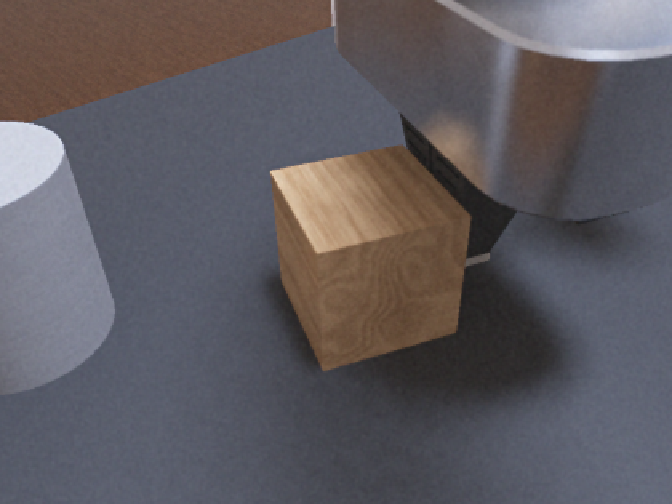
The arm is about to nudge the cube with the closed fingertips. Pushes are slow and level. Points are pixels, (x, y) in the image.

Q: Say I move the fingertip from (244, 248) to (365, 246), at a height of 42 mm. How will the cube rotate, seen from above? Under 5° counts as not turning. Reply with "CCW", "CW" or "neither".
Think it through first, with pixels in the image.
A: In the image, it goes mostly right.
The center of mass is at (364, 252). Projected to the push's height, it's at (364, 211).
The push's line passes below the center of mass.
Pushing right, below the center of mass, turns it counterclockwise.
Answer: CCW
